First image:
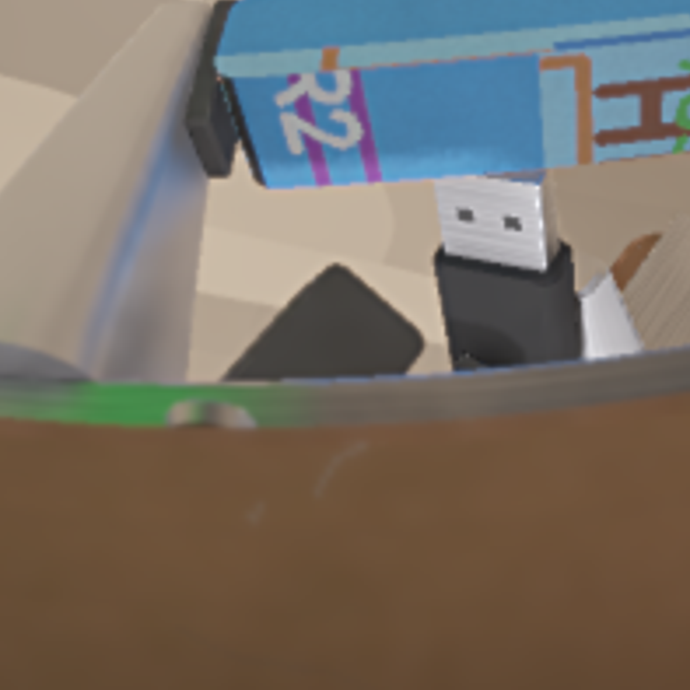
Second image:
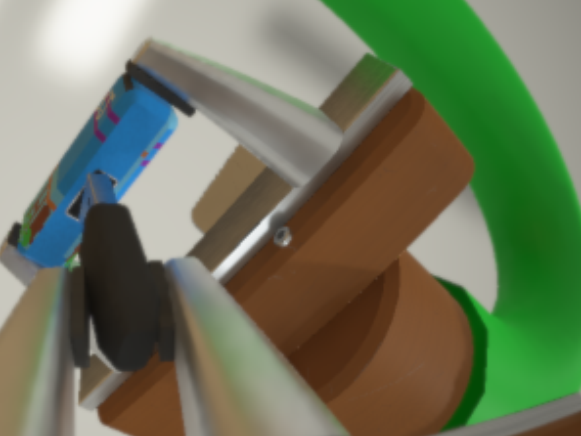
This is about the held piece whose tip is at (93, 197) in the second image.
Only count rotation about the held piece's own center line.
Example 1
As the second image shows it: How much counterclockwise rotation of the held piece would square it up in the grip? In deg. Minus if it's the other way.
15.0
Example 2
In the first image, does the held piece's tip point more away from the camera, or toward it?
Toward
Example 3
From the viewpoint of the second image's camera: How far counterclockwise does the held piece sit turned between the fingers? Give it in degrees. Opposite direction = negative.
-15.0
